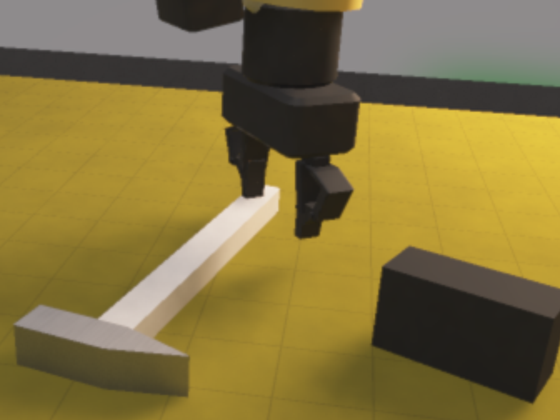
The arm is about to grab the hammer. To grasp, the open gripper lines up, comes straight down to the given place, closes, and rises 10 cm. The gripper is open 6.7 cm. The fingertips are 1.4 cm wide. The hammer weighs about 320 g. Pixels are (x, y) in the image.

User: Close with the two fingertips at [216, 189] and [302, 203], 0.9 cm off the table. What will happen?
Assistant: It swings in the fingers, since they grip too far from its center of mass.
